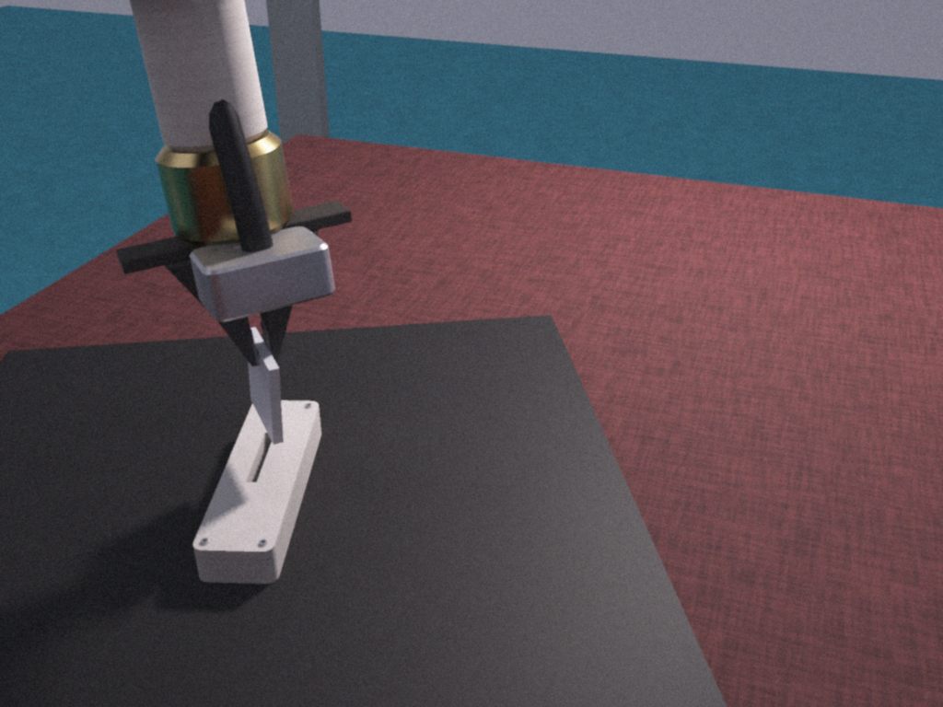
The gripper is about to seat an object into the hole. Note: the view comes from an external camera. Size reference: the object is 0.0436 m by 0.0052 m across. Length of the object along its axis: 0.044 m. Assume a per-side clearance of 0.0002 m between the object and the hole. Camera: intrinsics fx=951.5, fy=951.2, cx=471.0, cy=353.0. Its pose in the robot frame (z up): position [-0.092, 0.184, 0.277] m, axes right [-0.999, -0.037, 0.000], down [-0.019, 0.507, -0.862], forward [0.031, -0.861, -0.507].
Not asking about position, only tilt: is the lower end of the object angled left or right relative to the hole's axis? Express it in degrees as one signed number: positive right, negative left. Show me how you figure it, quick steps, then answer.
Lower end at (266, 420)
30 mm back along its center line: (263, 371)
If it were straight, that would be at (260, 371)
The difference has a component of 3.1 px right
At about 2.03 px/mm, that's 3.1 / 2.03 = 1.5 mm
Its rear end leans asin(1.5 / 30) = 3° that way, so its lower end points left
Answer: -3
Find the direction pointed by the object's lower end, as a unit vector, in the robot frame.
[0.05, 0.00, -1.00]
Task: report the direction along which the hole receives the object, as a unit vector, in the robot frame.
[0.00, 0.00, -1.00]
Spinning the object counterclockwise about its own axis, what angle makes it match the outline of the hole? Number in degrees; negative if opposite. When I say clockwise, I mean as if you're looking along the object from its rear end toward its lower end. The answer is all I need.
-28
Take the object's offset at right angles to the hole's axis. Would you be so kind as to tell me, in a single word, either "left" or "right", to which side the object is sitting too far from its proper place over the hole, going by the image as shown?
right
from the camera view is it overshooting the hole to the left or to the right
to the right
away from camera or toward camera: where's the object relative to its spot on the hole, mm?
toward camera, 1.6 mm
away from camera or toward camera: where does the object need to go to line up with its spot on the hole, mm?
away from camera, 1.6 mm
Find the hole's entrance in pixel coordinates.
(260, 456)
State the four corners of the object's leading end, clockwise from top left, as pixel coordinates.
(250, 400), (260, 398), (283, 442), (273, 445)
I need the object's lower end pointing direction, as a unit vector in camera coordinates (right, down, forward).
[-0.05, 0.86, 0.51]
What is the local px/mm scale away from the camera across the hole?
1.1
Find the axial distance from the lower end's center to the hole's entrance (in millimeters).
23.1
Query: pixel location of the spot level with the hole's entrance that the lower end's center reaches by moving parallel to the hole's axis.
(271, 456)
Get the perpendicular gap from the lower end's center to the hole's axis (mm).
5.7
